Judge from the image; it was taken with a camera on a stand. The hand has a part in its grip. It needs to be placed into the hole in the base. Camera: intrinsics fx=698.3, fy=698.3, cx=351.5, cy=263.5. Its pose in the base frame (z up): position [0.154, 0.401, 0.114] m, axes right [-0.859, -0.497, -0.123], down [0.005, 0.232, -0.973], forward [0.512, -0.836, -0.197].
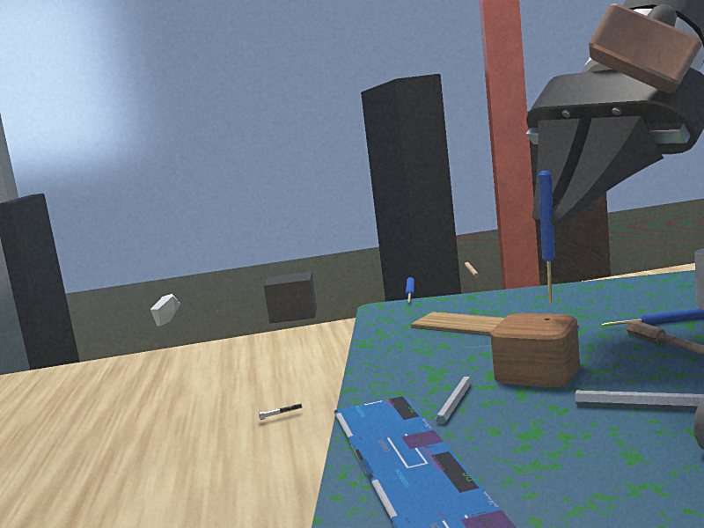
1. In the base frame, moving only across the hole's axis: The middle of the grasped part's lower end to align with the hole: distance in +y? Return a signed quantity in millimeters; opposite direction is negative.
3.1

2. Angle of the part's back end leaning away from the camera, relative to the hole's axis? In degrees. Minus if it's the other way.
-2

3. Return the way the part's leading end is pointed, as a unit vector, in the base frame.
[0.03, -0.03, -1.00]

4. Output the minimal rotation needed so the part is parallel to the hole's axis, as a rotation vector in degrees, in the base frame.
[1, 2, 0]

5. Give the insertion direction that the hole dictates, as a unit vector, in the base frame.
[0.00, 0.00, -1.00]

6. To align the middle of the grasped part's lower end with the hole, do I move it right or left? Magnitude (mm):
Left, 2.5 mm

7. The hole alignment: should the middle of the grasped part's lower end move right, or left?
Left

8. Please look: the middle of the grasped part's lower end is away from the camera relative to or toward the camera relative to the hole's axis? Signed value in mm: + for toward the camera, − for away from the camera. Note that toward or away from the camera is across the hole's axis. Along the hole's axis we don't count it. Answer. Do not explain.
-2.5

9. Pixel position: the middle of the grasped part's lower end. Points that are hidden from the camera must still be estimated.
(550, 304)

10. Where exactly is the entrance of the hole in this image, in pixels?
(547, 319)

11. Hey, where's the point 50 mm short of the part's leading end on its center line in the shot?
(546, 219)

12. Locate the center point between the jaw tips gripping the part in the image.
(546, 222)

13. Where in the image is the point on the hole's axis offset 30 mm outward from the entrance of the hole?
(543, 268)

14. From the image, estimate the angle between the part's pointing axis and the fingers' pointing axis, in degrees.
50 degrees

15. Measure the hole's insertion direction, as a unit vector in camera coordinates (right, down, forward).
[0.12, 0.97, 0.20]

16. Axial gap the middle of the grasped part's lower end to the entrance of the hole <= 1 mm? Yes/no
No

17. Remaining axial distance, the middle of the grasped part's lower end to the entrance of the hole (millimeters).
8.1 mm

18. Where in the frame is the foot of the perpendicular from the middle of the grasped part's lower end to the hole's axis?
(546, 305)

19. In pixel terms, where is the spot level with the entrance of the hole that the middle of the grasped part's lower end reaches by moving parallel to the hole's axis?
(551, 317)
